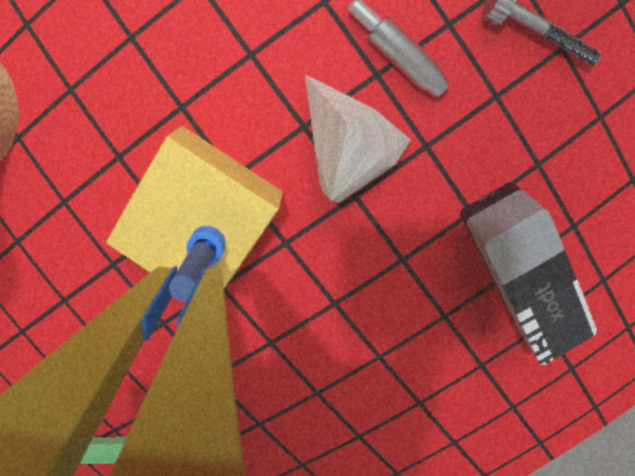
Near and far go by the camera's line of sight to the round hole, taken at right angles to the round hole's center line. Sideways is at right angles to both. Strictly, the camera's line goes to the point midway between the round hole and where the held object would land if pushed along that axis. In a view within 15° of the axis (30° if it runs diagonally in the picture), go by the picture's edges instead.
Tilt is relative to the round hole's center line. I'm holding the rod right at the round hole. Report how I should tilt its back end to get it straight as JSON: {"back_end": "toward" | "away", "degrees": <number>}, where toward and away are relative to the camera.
{"back_end": "away", "degrees": 6}
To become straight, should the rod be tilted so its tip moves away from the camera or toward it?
It should be tilted so its tip moves toward the camera.
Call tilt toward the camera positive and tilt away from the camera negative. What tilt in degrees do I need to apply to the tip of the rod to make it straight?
+6°
